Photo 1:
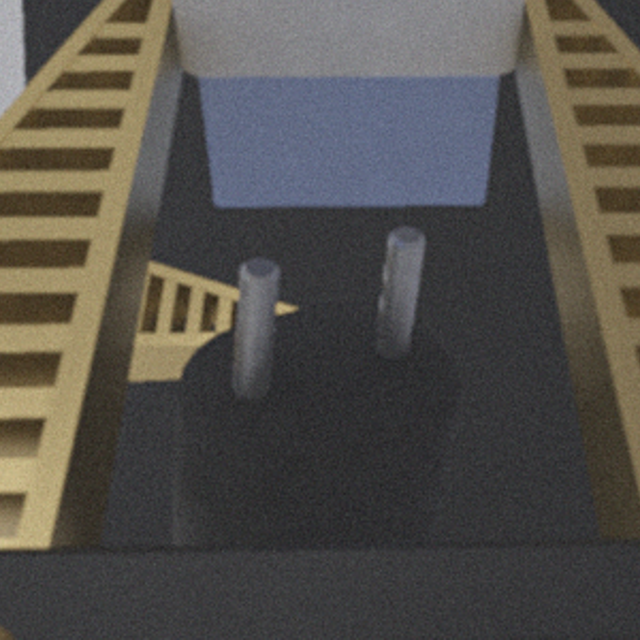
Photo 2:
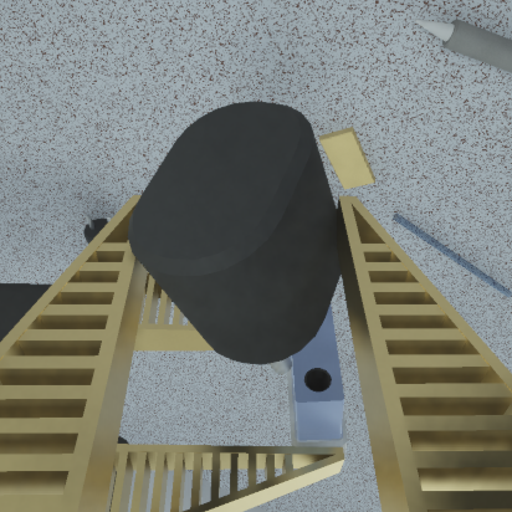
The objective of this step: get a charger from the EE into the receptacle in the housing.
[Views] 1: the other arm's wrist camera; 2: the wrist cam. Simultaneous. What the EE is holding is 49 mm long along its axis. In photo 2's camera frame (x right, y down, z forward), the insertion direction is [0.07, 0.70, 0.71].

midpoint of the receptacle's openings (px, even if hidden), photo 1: [349, 170]
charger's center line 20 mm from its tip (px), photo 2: [271, 277]
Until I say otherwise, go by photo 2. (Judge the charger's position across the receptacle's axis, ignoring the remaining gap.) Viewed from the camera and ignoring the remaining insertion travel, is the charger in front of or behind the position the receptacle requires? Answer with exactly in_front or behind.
in_front
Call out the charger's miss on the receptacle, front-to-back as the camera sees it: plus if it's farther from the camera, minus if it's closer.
-2 mm
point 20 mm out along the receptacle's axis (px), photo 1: [350, 283]
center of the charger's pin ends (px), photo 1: [336, 250]
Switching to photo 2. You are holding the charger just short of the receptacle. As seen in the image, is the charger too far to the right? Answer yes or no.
No
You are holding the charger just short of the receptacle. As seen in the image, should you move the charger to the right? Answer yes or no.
Yes
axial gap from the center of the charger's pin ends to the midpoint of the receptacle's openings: 9 mm
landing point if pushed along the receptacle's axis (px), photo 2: [298, 350]
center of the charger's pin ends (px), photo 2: [297, 326]
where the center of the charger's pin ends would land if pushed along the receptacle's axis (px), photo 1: [336, 195]
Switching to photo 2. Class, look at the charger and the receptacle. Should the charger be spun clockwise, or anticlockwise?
anticlockwise
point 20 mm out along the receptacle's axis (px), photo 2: [313, 288]
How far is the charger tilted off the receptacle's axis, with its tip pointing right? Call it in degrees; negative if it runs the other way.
13
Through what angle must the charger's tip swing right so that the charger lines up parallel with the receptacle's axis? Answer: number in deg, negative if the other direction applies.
-13
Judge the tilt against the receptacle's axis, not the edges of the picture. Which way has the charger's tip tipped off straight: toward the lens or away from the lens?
Away from the lens, by 7°.
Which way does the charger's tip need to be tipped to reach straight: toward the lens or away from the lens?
Toward the lens, by 7°.
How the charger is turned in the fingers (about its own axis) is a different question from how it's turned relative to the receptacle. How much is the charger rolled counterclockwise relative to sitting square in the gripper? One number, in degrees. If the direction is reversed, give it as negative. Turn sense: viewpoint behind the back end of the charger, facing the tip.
-24
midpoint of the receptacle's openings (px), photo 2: [313, 343]
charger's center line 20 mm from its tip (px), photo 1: [322, 383]
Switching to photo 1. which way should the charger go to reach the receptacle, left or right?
right
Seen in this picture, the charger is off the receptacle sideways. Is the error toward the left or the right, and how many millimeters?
Toward the left, 2 mm
